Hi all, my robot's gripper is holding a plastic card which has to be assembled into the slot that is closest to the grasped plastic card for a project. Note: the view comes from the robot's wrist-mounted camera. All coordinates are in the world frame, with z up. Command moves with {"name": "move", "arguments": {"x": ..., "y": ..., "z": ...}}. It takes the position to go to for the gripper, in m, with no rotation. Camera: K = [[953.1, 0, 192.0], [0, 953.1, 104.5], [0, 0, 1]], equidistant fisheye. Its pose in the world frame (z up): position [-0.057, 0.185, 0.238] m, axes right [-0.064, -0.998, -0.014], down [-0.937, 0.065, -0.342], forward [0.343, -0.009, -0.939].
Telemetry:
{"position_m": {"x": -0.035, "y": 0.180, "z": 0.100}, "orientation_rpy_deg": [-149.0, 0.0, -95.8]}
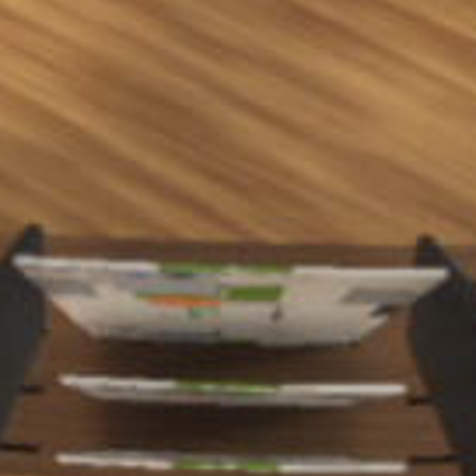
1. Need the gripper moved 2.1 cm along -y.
{"name": "move", "arguments": {"x": -0.035, "y": 0.159, "z": 0.100}}
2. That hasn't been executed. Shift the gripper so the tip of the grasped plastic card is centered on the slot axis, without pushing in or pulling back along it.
{"name": "move", "arguments": {"x": -0.035, "y": 0.178, "z": 0.100}}
